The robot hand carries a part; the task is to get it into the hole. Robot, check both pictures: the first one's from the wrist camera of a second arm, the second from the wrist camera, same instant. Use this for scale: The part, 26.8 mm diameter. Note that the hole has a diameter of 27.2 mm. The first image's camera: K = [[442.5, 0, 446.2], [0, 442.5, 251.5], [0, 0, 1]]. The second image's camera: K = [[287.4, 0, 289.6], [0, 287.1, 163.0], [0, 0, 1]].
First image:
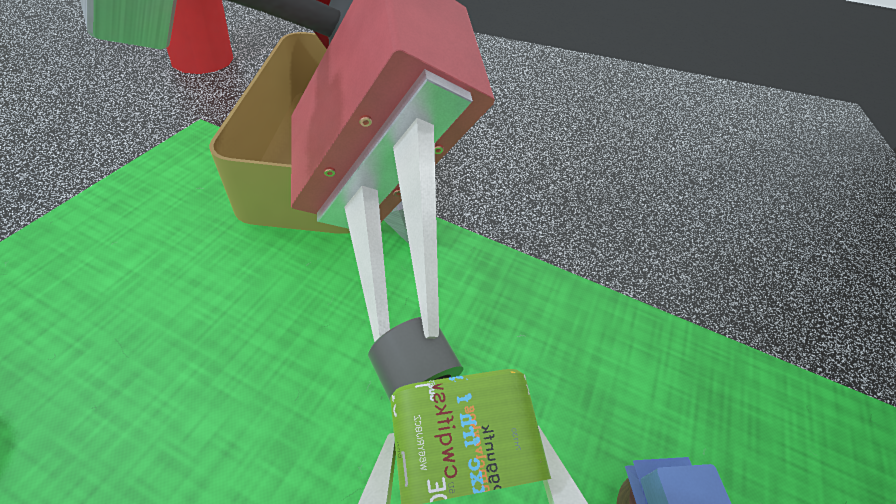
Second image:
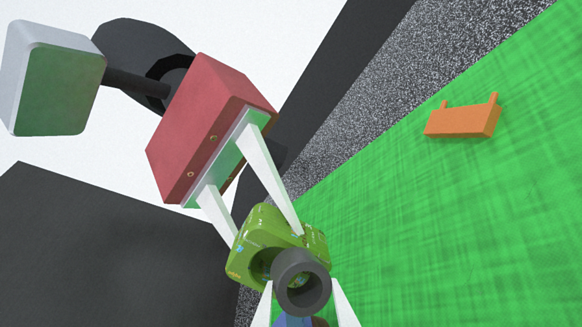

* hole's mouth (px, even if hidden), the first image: [455, 393]
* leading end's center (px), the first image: [429, 388]
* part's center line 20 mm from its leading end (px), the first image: [402, 338]
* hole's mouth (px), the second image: [274, 269]
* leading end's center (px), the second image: [295, 271]
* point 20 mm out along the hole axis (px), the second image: [272, 296]
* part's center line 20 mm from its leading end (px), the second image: [304, 288]
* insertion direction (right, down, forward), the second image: [0.00, -0.30, 0.95]
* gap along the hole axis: 4.7 mm
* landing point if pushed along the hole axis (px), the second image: [294, 266]
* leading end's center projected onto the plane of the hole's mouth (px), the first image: [431, 402]
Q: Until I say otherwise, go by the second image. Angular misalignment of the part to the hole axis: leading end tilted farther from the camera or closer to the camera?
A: farther
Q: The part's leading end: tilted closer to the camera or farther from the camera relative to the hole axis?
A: farther
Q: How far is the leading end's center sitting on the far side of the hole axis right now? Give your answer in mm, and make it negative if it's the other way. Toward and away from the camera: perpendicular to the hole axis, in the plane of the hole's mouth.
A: -2.4
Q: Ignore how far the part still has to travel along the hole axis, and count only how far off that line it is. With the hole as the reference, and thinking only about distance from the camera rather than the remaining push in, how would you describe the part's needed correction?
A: Further from the camera
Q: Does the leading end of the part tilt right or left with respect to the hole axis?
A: left
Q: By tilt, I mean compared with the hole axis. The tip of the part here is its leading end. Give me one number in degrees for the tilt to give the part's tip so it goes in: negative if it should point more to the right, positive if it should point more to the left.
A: -11°
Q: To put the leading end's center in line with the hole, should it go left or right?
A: left
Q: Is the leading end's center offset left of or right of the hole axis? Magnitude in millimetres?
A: right, 10.9 mm
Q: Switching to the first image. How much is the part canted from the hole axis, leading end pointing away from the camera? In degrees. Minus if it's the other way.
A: 0
